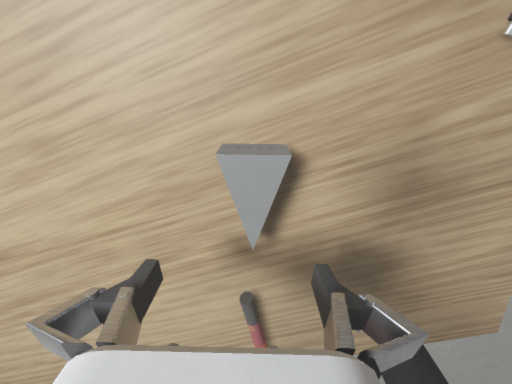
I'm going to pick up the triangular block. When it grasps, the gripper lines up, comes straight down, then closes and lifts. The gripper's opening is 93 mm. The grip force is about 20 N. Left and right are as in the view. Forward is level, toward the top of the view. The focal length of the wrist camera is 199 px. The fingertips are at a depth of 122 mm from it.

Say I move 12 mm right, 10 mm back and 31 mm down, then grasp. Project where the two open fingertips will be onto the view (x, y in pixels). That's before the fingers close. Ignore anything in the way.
[196, 246] and [317, 249]

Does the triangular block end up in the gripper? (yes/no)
no

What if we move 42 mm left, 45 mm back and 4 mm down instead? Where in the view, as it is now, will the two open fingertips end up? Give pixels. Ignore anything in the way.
[120, 309] and [246, 312]
